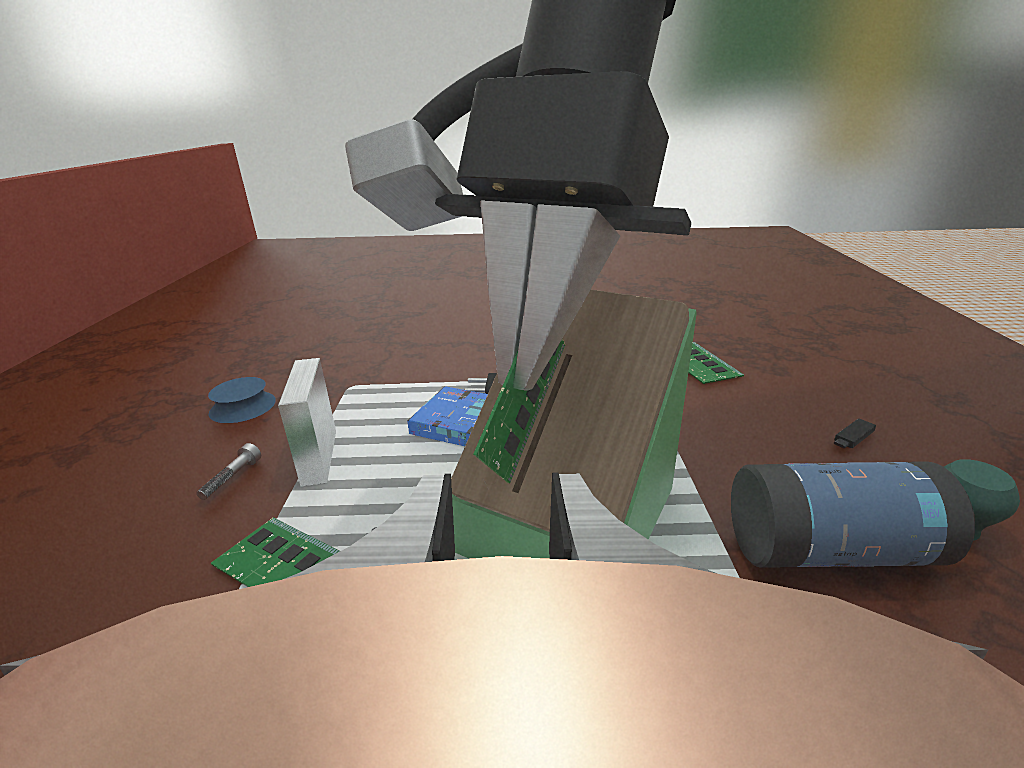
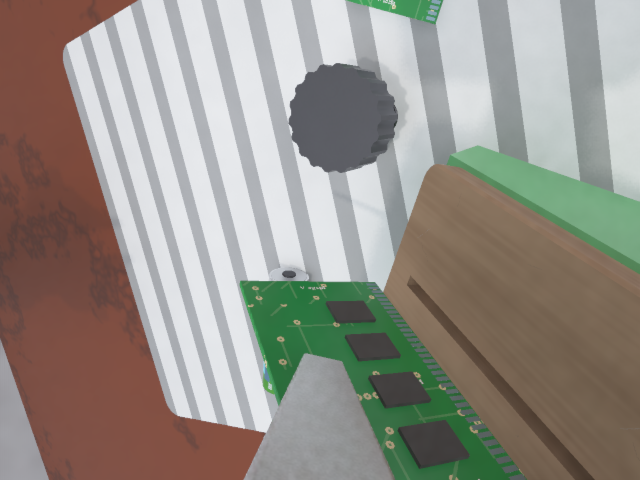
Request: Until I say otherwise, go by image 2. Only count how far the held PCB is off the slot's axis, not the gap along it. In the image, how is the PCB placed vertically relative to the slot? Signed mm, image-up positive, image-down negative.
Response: -0.7 mm

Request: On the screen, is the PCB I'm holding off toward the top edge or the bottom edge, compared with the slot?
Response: bottom
